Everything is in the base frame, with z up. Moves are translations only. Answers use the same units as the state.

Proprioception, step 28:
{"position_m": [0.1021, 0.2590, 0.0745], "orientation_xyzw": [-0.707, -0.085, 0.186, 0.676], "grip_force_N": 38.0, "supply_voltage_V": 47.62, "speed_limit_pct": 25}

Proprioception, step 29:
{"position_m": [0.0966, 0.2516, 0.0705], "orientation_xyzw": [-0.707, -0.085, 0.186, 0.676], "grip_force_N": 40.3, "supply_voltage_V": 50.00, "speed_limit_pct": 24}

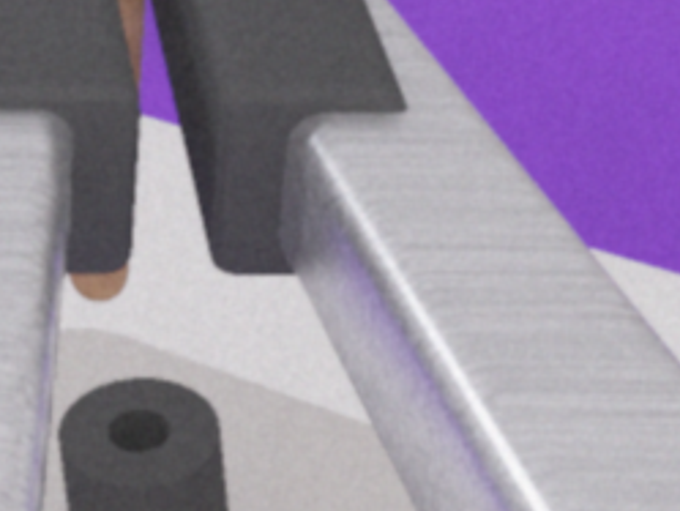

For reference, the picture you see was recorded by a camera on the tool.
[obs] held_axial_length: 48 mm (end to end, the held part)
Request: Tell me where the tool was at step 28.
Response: [0.1021, 0.2590, 0.0745]
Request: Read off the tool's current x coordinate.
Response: 0.0966
